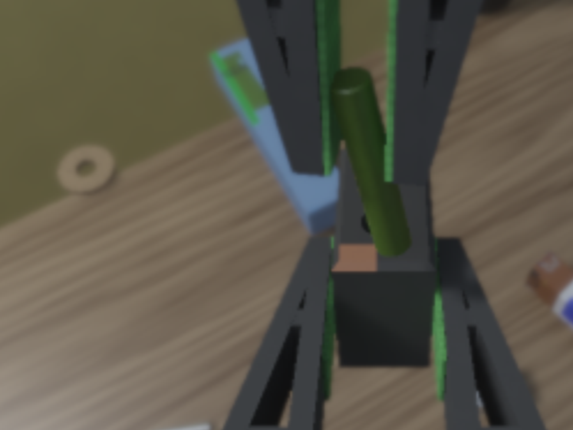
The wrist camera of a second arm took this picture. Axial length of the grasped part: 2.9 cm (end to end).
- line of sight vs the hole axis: 46°
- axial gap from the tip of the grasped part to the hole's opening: 7.3 mm
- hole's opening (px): [380, 221]
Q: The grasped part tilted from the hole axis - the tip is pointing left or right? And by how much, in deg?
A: right, 11°
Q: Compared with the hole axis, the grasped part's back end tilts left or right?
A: left
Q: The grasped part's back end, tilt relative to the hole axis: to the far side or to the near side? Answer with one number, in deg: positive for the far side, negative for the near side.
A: -1
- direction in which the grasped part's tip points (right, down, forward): [0.19, 0.70, 0.69]
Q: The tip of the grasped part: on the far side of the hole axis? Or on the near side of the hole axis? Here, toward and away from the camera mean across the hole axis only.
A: near side
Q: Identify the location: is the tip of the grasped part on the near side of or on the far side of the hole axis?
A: near side
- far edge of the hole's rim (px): [380, 208]
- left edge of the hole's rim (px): [360, 221]
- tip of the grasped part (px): [393, 244]
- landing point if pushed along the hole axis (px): [393, 277]
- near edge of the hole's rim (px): [380, 235]
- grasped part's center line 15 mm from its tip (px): [373, 168]
